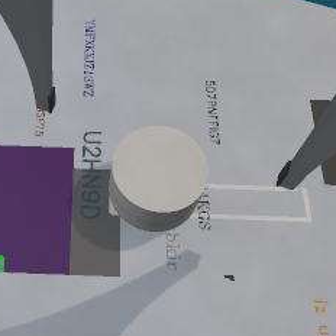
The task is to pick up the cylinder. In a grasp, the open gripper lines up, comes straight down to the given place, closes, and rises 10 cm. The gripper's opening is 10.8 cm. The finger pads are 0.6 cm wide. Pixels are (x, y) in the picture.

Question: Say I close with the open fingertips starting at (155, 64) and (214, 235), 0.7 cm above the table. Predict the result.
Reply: A finger catches its edge, and pushes it aside.
